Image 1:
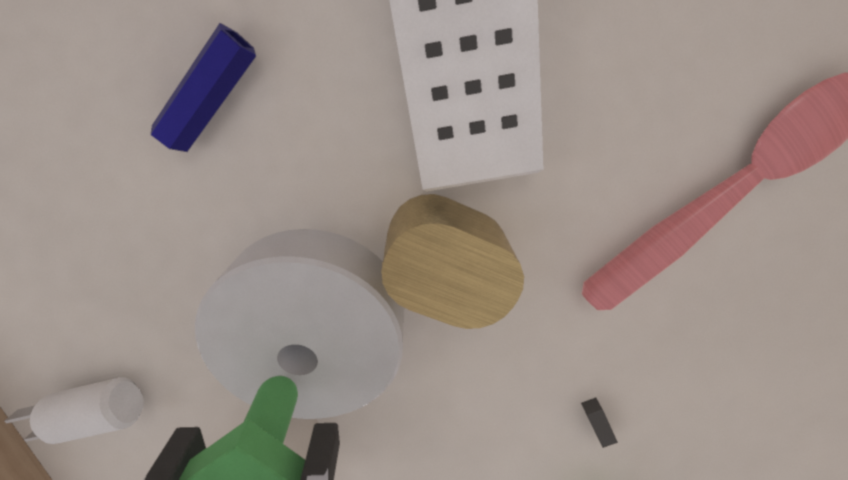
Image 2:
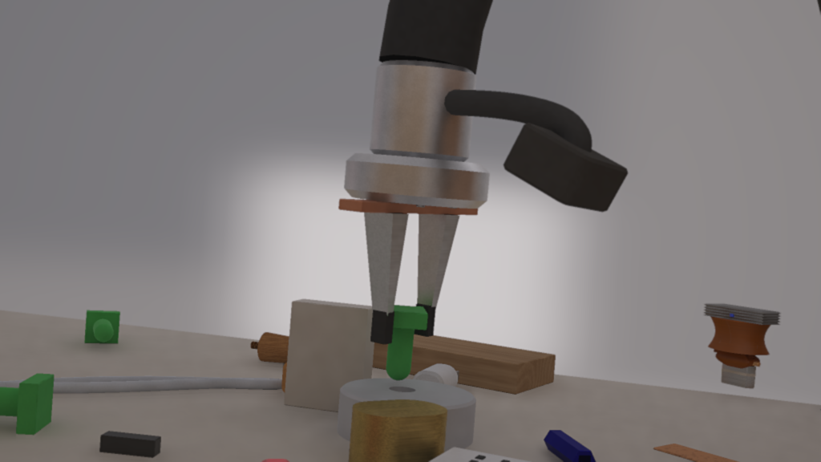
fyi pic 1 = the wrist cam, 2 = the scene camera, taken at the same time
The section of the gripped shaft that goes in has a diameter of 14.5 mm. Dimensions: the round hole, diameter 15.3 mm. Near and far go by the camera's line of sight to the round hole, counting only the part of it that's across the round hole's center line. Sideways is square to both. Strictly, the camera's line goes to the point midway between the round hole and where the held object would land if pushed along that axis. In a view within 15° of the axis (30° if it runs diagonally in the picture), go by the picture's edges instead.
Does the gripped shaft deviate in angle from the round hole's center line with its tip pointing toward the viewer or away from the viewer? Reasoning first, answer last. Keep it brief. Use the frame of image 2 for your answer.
If it were straight, the gripped shaft would be seen about 79° from end-on
It's seen about 77° from end-on
Its rear end leans 79 - 77 = 2° toward the viewer, so its tip points away from the viewer
Final answer: away
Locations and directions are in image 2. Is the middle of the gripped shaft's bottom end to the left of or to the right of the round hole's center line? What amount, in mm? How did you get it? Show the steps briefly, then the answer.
Tip at (397, 379), round hole at (402, 389)
Gap along the axis ≈ 3.4 mm
Pushed straight in, it lands at (396, 385)
Its miss has a component of 5.6 px to the left
Scale that way ≈ 1.74 px/mm
Offset = 5.6 / 1.74 = 3.2 mm
Final answer: 3.2 mm left
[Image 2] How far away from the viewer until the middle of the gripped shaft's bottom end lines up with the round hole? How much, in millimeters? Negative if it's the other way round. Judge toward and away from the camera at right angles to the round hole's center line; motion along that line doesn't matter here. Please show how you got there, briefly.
Image 2: tip at (397, 379), round hole at (402, 389)
Image 1: tip at (282, 382), round hole at (297, 360)
Let g be the gap along the axis, d the offset away from image 2's camera, and s the offset to the right in image 2
s ≈ -3.2 mm
In image 2 it looks 5.1 mm out along the axis: 0.98 g + 0.2 d = 5.1
In image 1 it looks -2.2 mm across the axis (right is positive): -0.54 d - 0.84 s = -2.2
Solving: g = 3.4 mm, d = 9.1 mm
Final answer: -9.1
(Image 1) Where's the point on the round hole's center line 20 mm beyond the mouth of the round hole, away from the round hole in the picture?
(281, 402)
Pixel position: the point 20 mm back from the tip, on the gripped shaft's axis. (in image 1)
(265, 426)
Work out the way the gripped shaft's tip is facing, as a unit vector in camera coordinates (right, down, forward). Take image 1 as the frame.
[-0.05, -0.40, 0.92]
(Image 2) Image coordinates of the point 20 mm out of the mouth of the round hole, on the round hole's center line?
(405, 354)
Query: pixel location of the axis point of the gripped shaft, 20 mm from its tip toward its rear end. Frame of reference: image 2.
(400, 346)
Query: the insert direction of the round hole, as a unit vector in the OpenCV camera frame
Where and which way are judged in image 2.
[-0.08, 1.00, 0.02]
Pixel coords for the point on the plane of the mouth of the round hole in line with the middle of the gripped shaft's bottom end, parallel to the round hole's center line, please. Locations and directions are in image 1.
(285, 375)
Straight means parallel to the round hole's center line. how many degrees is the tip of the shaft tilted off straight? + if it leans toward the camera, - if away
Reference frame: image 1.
-2°
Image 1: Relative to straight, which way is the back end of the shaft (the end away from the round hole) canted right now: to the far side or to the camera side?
Camera side
